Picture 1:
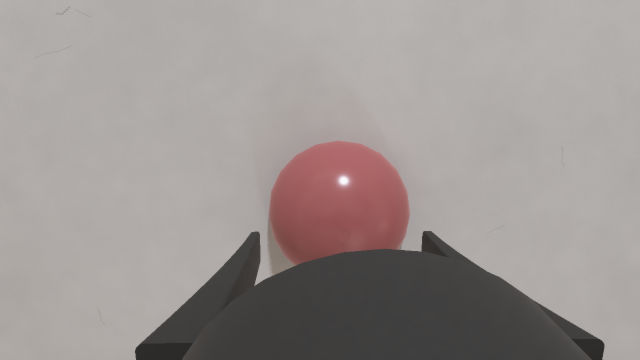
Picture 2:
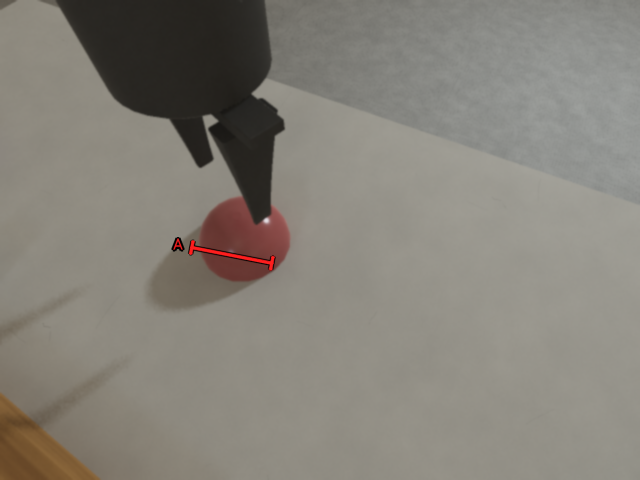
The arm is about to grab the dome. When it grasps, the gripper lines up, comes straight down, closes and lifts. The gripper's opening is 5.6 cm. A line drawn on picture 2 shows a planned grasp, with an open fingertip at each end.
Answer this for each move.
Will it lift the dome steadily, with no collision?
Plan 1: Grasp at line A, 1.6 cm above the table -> No.
